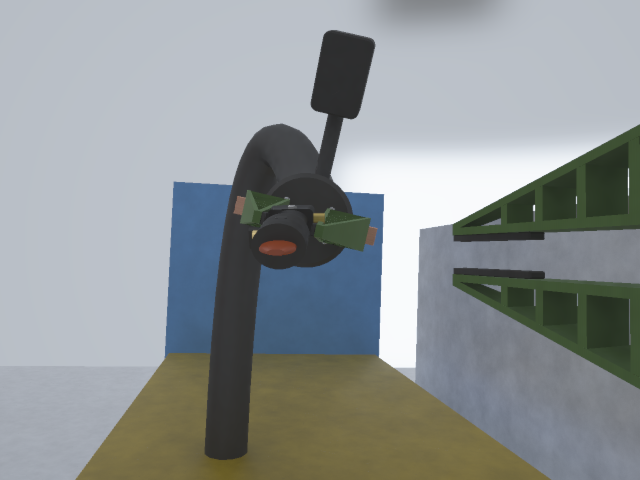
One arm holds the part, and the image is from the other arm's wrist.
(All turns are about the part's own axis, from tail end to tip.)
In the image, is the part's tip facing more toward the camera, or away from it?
toward
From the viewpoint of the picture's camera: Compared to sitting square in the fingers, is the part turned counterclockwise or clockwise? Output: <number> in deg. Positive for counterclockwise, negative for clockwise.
+13
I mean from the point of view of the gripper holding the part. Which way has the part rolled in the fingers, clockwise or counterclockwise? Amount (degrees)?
clockwise, 13°
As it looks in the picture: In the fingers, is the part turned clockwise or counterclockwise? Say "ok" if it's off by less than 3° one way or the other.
counterclockwise
